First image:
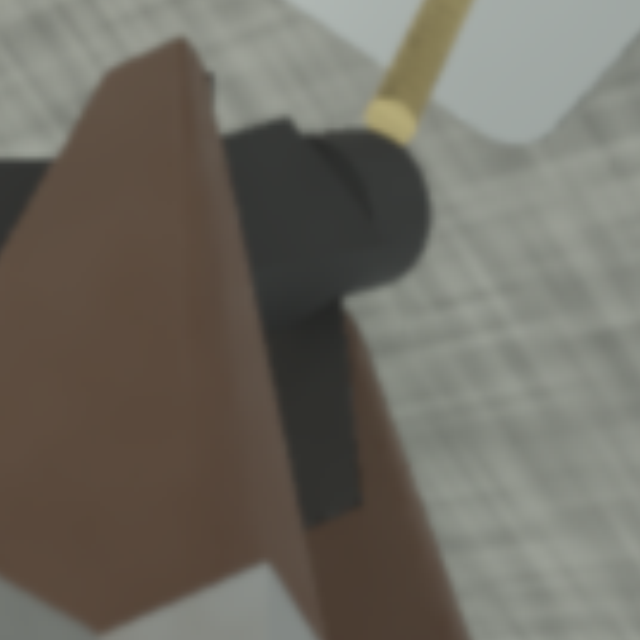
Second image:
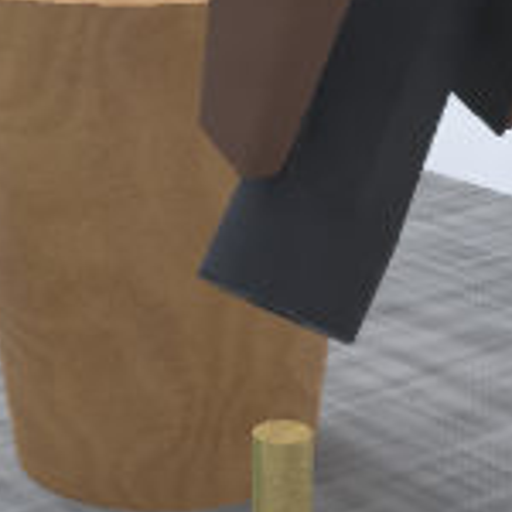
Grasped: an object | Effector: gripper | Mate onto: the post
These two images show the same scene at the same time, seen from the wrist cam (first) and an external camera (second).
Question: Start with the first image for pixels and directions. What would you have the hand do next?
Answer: Tilt the object's tail end 26 degrees right and 21 degrees away from the camera, pivoting on its leading end. Move the object 1.6 mm left and 0.5 mm toward the camera. Then guide it straight on.
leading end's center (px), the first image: (364, 206)
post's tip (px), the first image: (390, 121)
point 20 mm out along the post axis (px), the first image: (340, 225)
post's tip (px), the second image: (282, 432)
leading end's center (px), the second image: (274, 310)
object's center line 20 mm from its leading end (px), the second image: (349, 142)
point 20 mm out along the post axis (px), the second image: (281, 260)
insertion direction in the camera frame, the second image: [0.02, 0.96, 0.27]
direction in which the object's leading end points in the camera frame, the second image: [-0.42, 0.91, -0.09]
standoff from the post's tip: 14.8 mm
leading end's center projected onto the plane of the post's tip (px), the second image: (274, 437)
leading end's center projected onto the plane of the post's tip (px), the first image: (400, 130)
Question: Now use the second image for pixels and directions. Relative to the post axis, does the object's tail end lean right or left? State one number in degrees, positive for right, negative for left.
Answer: 24
